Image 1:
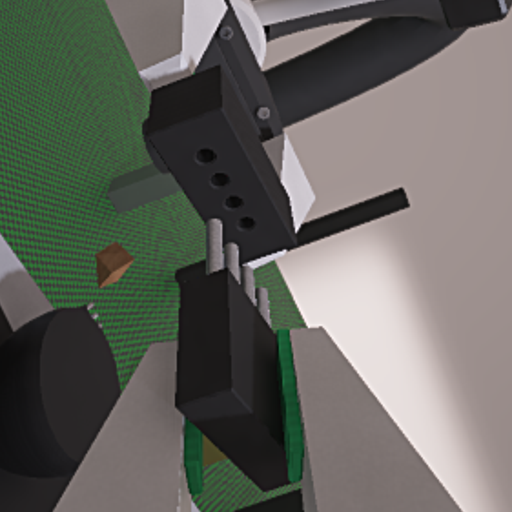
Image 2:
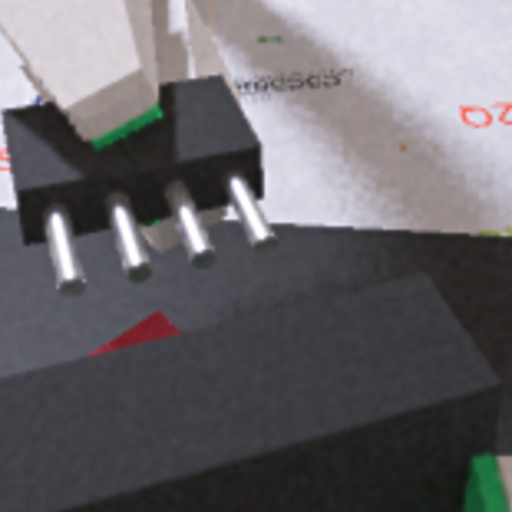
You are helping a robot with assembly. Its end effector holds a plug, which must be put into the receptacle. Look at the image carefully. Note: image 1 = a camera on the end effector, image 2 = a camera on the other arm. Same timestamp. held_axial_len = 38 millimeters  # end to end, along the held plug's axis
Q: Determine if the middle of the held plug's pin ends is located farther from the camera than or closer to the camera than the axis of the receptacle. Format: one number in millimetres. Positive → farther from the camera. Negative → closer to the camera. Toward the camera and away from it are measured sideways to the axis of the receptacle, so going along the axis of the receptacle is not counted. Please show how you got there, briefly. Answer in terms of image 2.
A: Image 2: leading end at [171, 266], receptacle at [227, 382]
Image 1: leading end at [238, 259], receptacle at [226, 192]
Let g be the gap along the axis, d the offset away from image 2's camera, and s the offset to the right in image 2
s ≈ -1.2 mm
In image 2 it looks 15.4 mm out along the axis: 0.72 g - 0.69 d = 15.4
In image 1 it looks 1.8 mm across the axis (right is positive): -0.98 d - 0.18 s = 1.8
Solving: g = 19.8 mm, d = -1.6 mm
=> -1.6
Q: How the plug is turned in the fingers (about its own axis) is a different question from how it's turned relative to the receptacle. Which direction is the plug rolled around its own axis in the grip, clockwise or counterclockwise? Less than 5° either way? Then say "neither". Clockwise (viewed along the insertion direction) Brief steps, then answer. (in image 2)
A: Across its leading end, its midline runs from [60, 289] to [276, 243]
Square in the fingers, that would run from [73, 320] to [268, 213]
So it's rolled about 22° counterclockwise
=> counterclockwise
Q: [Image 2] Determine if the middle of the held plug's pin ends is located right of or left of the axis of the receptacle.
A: left
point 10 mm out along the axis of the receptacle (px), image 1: [227, 223]
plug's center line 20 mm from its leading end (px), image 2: [139, 178]
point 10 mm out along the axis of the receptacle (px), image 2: [204, 322]
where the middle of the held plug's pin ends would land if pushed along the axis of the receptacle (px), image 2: [212, 376]
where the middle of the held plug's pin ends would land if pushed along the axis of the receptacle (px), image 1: [234, 194]
